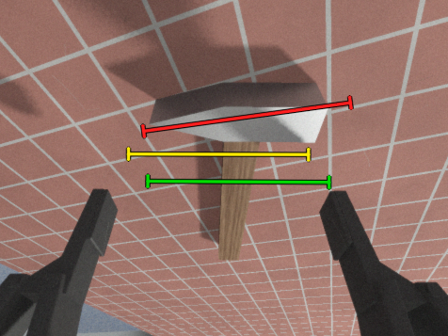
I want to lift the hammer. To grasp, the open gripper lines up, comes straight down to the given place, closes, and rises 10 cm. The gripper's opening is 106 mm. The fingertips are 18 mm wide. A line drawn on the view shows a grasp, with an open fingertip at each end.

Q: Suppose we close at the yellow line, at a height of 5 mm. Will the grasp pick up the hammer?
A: Yes.
